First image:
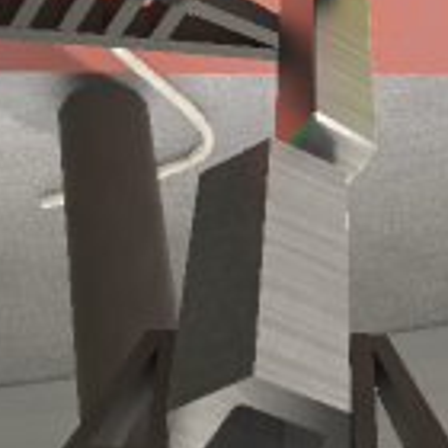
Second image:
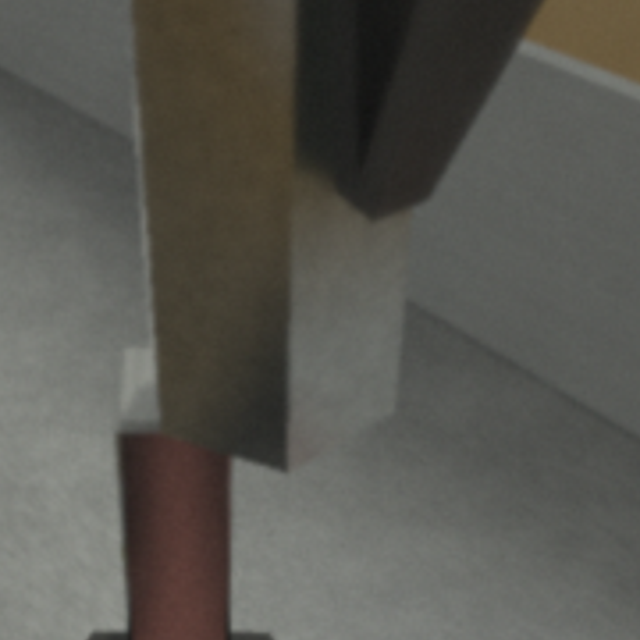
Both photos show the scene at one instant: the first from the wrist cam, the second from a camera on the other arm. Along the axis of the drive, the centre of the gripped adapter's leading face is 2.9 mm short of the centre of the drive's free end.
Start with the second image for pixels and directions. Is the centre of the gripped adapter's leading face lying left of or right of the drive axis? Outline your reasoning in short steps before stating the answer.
Leading end at [269, 377], drive at [174, 383]
Gap along the axis ≈ 2.9 mm
Pushed straight on, it lands at [268, 404]
Its miss has a component of 95.0 px right
Scale that way ≈ 12.69 px/mm
Offset = 95.0 / 12.69 = 7.5 mm
So: Right
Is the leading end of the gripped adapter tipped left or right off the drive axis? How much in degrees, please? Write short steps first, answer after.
Leading end at [269, 377]
30 mm back along its center line: [270, 47]
If it were straight, that would be at [281, 39]
The difference has a component of 11.0 px left
At about 15.62 px/mm, that's 11.0 / 15.62 = 0.7 mm
Its rear end leans asin(0.7 / 30) = 1° that way, so its leading end points right
So: 1° right
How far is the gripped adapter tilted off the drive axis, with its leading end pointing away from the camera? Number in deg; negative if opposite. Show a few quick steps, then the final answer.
If it were straight, the gripped adapter would be seen about 46° from end-on
It's seen about 45° from end-on
Its rear end leans 46 - 45 = 1° towards the camera, so its leading end points away from the camera
So: 1
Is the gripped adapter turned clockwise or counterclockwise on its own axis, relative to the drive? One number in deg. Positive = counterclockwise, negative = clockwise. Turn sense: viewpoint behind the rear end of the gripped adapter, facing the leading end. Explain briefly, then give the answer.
Across its leading end, its midline runs from [155, 387] to [382, 367]
Matched to the drive, that would run from [155, 379] to [383, 375]
So it's rolled about 6° counterclockwise
So: 6
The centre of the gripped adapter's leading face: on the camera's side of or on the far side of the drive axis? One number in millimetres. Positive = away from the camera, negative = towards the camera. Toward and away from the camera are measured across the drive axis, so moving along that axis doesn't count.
-2.3
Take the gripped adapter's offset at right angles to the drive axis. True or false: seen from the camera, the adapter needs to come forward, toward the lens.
False
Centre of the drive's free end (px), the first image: [325, 158]
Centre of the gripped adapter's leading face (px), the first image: [274, 205]
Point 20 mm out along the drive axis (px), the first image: [326, 267]
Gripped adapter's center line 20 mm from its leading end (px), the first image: [268, 313]
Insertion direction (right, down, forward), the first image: [0.03, -0.57, 0.82]
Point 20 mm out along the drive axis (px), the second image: [169, 179]
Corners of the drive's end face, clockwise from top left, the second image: [124, 348], [225, 348], [226, 420], [120, 420]
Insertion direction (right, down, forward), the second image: [0.00, 0.72, 0.70]
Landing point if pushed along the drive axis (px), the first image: [275, 190]
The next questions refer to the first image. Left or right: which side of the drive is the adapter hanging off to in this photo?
left
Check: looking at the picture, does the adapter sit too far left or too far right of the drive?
Too far left
